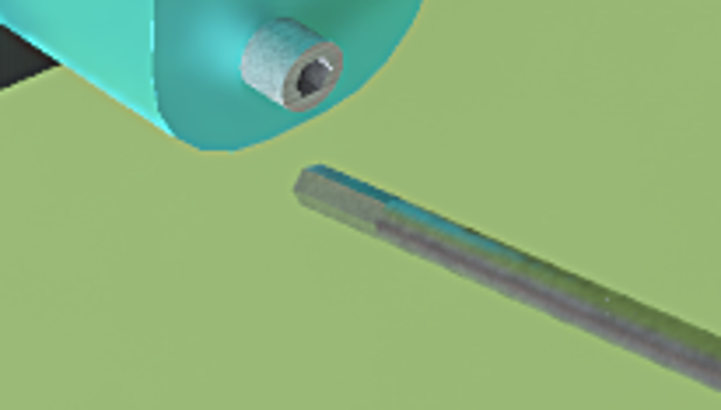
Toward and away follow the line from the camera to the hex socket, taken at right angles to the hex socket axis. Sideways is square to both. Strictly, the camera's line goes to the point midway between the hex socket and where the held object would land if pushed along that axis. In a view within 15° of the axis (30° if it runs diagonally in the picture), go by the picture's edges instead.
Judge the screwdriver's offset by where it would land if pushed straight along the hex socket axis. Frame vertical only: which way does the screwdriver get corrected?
Toward the top
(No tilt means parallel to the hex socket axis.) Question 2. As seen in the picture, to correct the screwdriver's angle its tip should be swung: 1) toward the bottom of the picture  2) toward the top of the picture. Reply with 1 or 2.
2
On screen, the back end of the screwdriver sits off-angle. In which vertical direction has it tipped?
Up
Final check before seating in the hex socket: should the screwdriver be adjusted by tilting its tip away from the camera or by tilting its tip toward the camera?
It should be adjusted by tilting its tip 9° toward the camera.
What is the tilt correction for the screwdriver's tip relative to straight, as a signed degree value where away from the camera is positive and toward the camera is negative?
-9°
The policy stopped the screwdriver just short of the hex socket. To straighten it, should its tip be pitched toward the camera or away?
Its tip should be pitched toward the camera.
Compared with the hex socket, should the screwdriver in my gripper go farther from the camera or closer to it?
It should go farther from the camera.
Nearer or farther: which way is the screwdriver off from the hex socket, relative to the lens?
Nearer
